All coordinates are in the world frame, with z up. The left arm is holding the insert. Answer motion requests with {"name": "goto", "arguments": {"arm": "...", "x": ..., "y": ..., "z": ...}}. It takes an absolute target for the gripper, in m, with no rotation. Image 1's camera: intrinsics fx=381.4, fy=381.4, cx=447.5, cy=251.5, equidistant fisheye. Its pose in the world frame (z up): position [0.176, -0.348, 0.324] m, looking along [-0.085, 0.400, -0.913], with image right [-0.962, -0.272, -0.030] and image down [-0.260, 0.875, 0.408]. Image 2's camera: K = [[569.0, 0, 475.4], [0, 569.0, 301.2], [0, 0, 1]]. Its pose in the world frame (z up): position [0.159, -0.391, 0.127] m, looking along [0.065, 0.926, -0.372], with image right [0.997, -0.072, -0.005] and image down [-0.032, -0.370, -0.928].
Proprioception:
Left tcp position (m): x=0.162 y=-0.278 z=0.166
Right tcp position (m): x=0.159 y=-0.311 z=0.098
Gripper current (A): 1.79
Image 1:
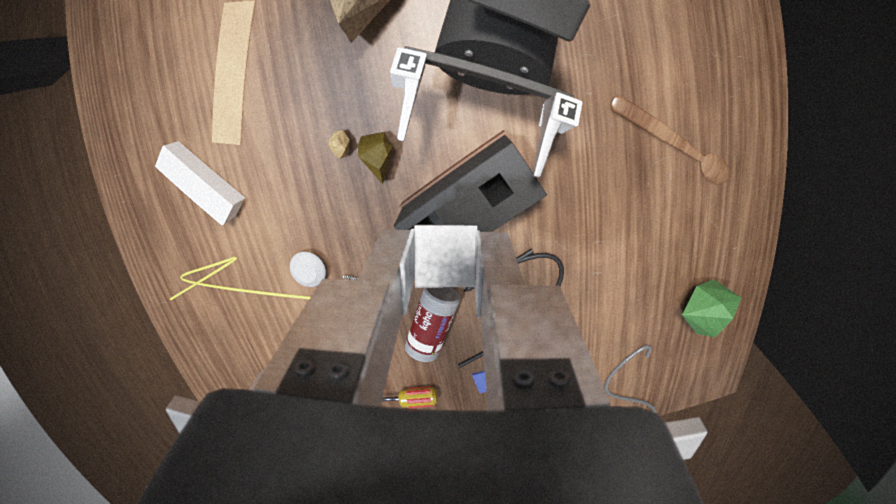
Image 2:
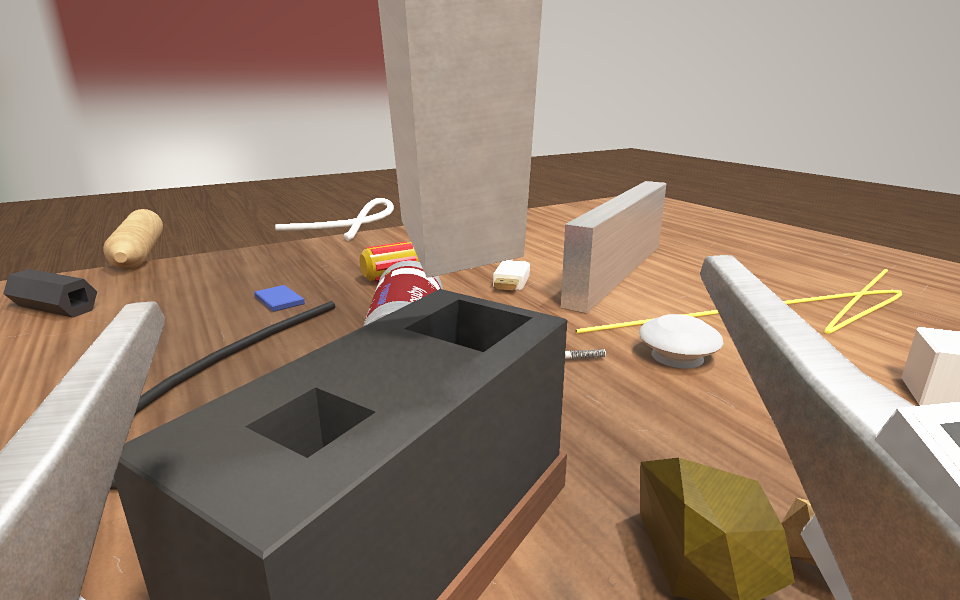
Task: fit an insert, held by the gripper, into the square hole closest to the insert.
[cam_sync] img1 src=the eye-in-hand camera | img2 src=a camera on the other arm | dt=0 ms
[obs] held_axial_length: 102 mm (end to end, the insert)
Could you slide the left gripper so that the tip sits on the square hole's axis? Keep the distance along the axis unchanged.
{"name": "goto", "arguments": {"arm": "left", "x": 0.164, "y": -0.274, "z": 0.166}}

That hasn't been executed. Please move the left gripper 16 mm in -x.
{"name": "goto", "arguments": {"arm": "left", "x": 0.146, "y": -0.278, "z": 0.166}}
